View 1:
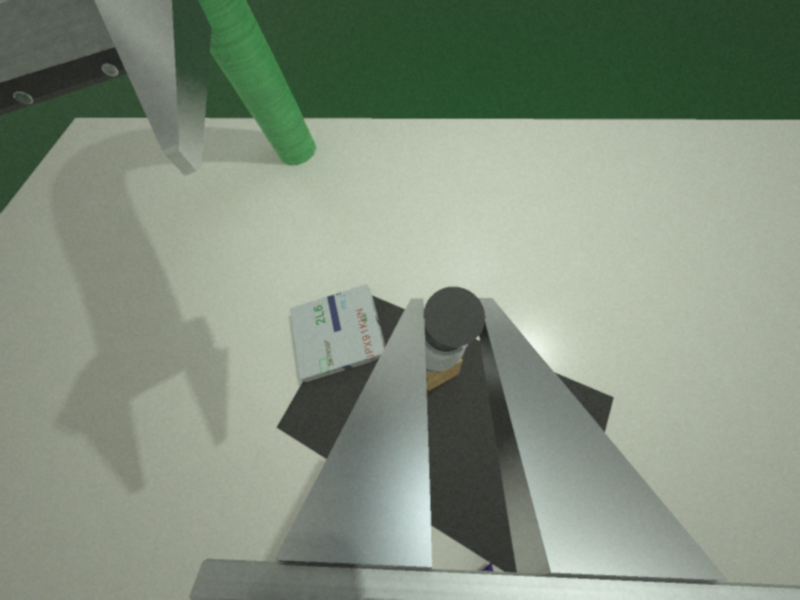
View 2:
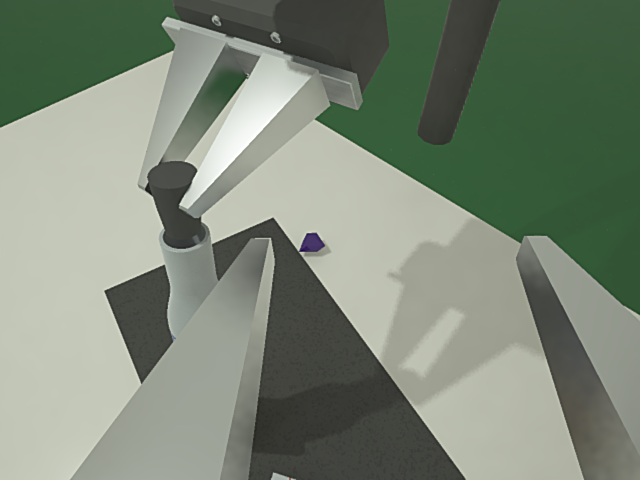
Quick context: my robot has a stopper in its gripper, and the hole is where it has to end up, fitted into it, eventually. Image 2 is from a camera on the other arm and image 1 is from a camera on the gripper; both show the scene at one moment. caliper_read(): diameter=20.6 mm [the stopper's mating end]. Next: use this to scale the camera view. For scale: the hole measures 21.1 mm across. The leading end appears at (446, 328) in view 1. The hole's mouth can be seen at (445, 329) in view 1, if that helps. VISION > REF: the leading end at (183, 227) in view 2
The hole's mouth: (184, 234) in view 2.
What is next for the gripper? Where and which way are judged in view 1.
It's lined up and straight, so slide it straight in.
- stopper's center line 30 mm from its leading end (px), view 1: (453, 316)
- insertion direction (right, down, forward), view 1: [0.06, 0.23, 0.97]
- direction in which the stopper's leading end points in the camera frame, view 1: [0.06, 0.23, 0.97]
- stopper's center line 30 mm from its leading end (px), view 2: (173, 177)
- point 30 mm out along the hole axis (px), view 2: (174, 185)
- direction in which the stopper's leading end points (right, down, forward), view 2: [-0.06, 0.73, 0.68]
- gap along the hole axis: 4 mm
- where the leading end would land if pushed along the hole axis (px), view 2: (184, 234)
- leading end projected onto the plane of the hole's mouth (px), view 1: (445, 329)
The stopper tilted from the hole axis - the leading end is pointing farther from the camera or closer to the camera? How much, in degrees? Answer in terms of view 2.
0.0 deg
